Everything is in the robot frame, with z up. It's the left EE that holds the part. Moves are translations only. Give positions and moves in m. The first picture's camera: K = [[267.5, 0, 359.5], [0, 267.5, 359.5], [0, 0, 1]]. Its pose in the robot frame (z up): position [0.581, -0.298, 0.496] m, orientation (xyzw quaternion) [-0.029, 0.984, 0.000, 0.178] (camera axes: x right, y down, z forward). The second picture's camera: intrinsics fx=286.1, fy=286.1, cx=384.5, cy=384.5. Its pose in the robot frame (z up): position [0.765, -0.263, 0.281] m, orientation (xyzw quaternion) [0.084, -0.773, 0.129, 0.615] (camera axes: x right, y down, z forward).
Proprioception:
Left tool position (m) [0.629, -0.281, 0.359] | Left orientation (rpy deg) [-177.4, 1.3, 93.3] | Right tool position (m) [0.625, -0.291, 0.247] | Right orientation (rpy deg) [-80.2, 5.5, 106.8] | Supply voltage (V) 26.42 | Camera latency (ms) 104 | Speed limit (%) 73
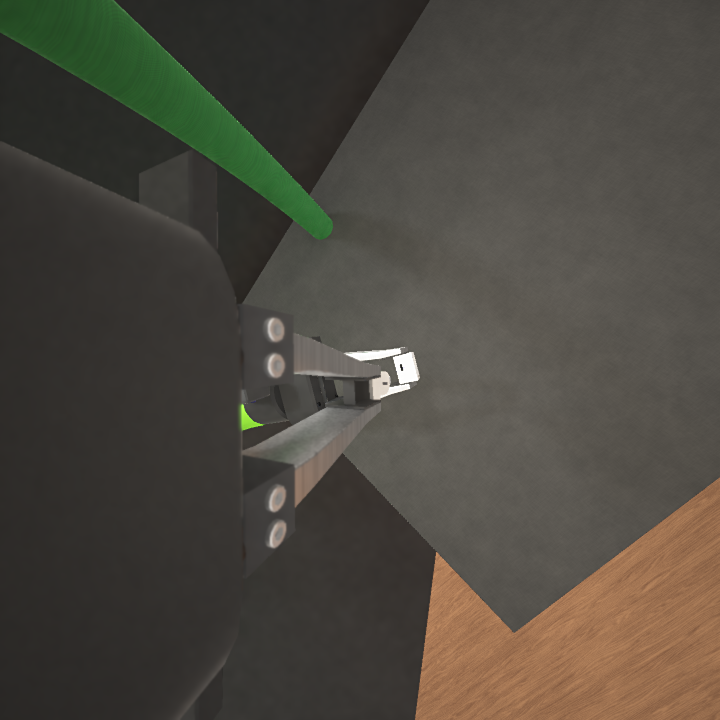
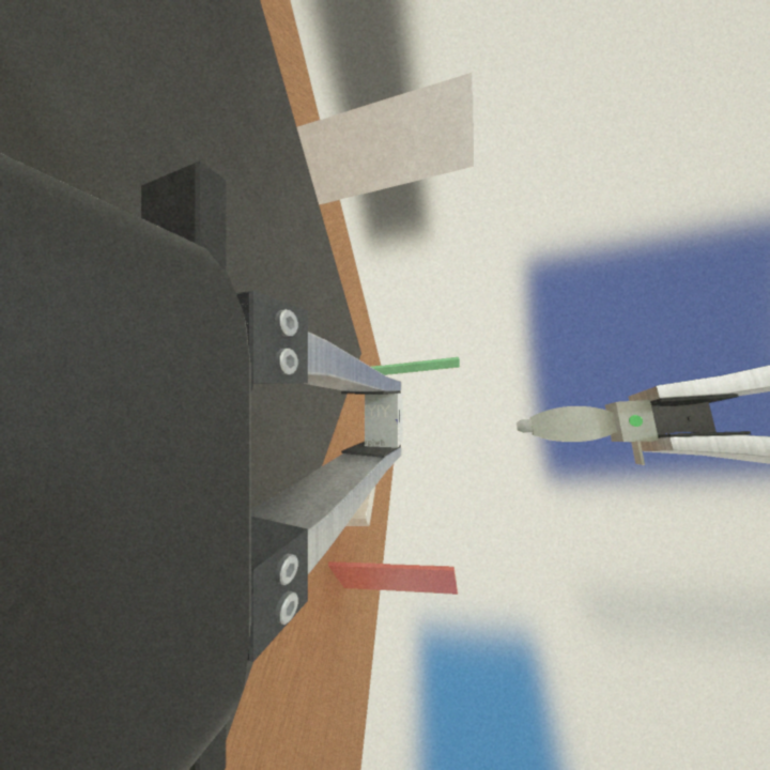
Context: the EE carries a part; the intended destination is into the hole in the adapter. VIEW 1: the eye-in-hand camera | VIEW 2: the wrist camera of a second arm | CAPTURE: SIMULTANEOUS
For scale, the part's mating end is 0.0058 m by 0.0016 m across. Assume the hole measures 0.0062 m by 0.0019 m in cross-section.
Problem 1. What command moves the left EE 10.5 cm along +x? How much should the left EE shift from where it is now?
[0.105, 0.000, 0.000]
